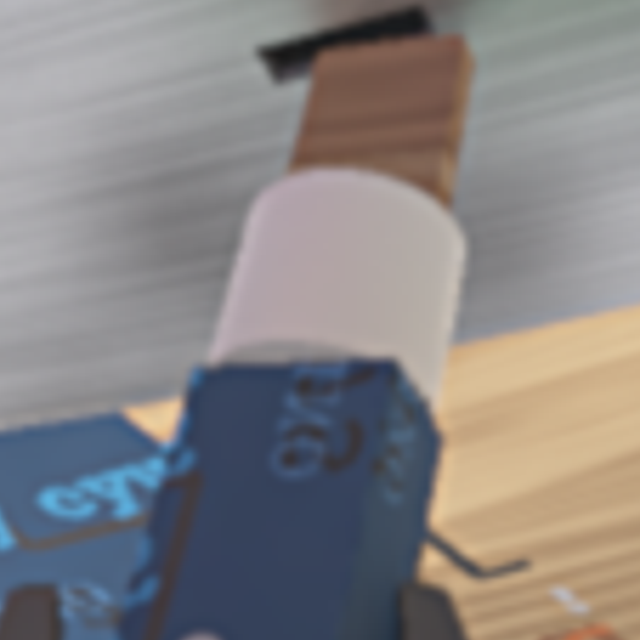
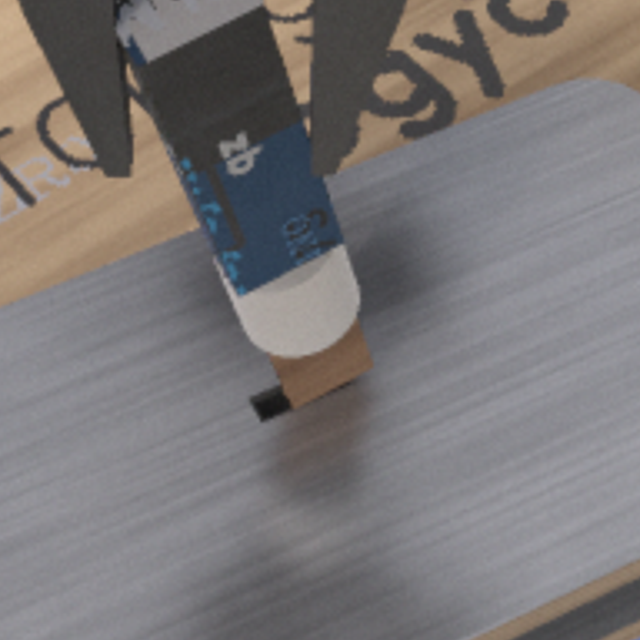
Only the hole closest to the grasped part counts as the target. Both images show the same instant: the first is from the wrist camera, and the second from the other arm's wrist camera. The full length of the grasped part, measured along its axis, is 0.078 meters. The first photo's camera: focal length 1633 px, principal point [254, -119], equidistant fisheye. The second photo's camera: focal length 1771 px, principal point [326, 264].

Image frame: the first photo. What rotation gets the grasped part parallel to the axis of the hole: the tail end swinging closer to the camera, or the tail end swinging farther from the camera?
closer

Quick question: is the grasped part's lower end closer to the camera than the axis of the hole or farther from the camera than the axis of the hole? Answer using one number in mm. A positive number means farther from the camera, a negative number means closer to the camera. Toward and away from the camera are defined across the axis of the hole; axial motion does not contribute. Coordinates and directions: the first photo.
-0.2

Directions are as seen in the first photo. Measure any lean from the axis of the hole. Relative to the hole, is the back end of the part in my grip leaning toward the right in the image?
No

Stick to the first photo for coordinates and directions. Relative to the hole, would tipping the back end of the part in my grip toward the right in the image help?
Yes

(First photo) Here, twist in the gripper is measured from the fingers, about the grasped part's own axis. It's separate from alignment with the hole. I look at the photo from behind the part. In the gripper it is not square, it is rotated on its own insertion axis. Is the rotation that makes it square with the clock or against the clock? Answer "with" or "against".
with

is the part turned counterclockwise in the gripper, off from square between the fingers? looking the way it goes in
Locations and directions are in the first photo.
yes
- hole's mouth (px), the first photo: [346, 45]
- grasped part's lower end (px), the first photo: [396, 53]
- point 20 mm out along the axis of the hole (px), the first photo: [341, 232]
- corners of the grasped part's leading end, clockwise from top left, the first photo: [322, 51], [462, 32], [472, 55], [333, 74]
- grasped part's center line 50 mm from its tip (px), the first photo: [271, 607]
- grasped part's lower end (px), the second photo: [330, 381]
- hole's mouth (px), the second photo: [301, 390]
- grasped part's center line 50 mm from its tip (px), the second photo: [244, 163]
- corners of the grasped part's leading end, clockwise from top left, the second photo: [287, 394], [364, 354], [372, 368], [295, 408]
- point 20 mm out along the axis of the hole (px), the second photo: [291, 304]
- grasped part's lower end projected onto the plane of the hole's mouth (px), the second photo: [330, 386]
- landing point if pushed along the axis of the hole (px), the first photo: [396, 43]

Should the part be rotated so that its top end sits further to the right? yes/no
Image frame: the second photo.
yes

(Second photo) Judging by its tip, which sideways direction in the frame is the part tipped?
Right
